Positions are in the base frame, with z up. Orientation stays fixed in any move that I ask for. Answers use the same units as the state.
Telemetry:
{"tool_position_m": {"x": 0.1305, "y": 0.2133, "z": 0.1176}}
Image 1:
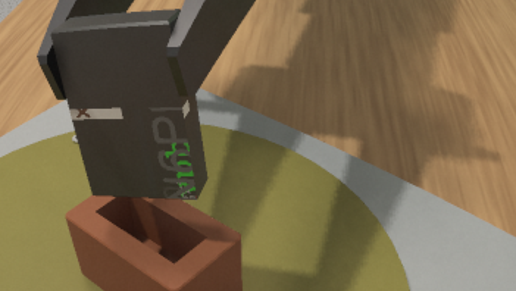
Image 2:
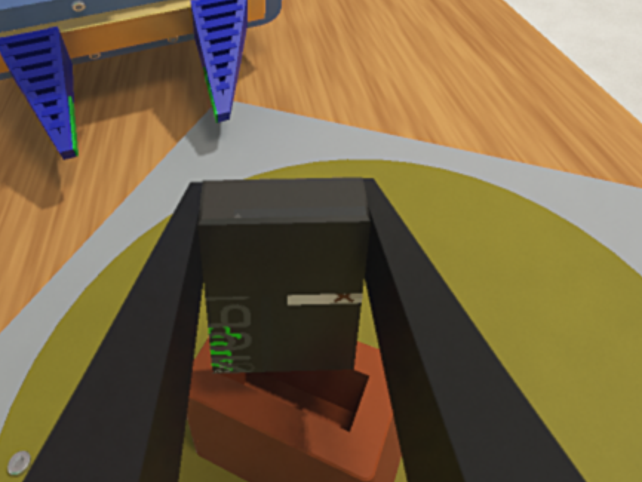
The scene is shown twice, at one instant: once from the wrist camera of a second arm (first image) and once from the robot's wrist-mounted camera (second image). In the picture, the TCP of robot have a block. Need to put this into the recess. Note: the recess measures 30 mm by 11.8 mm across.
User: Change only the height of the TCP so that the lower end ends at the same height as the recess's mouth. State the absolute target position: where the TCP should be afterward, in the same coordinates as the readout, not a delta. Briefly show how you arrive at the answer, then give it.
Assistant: Now at {"x": 0.1305, "y": 0.2133, "z": 0.1176}
Move by {"x": 0.0000, "y": 0.0000, "z": -0.0105}
x: 0.1305 + 0.0000 = 0.1305
y: 0.2133 + 0.0000 = 0.2133
z: 0.1176 - 0.0105 = 0.1071
Final answer: {"x": 0.1305, "y": 0.2133, "z": 0.1071}

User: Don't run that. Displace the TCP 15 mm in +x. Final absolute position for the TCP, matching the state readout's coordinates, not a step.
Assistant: {"x": 0.1455, "y": 0.2133, "z": 0.1176}
